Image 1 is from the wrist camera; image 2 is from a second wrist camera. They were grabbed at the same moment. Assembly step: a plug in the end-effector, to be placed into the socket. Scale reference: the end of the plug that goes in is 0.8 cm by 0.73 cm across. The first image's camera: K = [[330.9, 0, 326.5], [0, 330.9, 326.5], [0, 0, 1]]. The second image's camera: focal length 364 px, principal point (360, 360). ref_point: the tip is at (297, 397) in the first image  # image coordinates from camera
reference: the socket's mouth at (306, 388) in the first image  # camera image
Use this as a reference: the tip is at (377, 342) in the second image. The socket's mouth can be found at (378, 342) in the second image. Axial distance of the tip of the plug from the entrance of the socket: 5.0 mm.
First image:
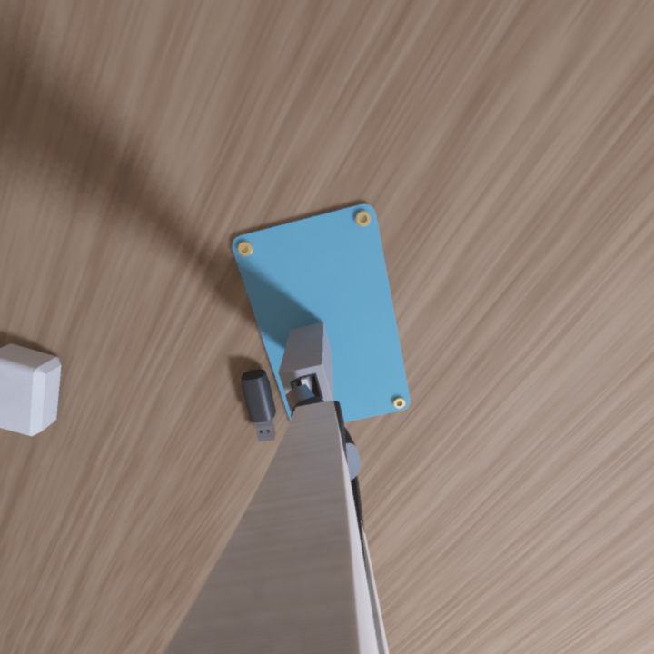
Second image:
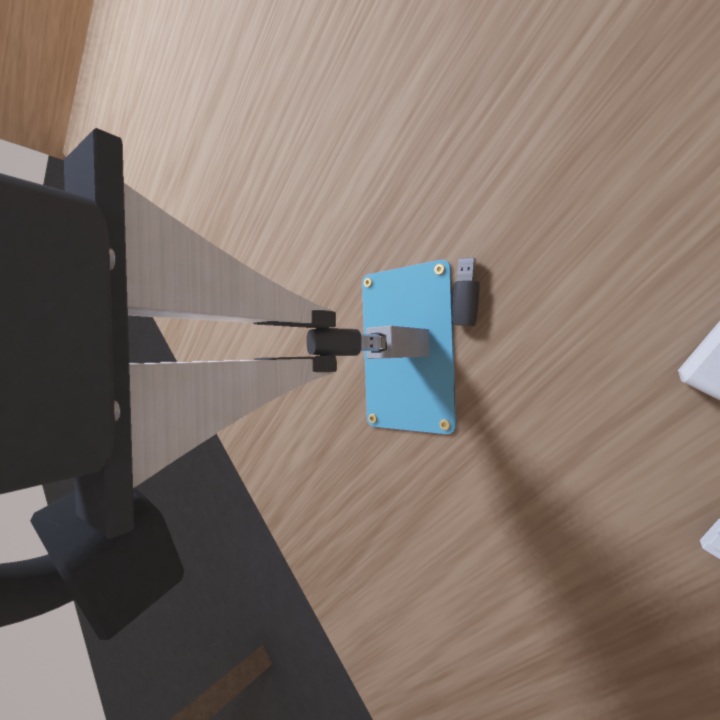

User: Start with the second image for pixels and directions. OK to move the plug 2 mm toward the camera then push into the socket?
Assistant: No. That move goes the wrong way. Tilt the plug's back end 22 deg toward the camera, pivoting on its tip. Shift the plug 2 mm away from the camera. Then push it straight in.
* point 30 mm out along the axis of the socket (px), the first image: (299, 450)
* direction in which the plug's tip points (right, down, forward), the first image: [-0.37, -0.25, 0.90]
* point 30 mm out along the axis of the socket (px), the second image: (340, 341)
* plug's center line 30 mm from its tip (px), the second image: (320, 342)
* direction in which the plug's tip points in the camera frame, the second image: [0.85, -0.02, 0.52]
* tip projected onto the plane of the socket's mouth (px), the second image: (382, 342)
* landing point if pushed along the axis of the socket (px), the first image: (299, 389)
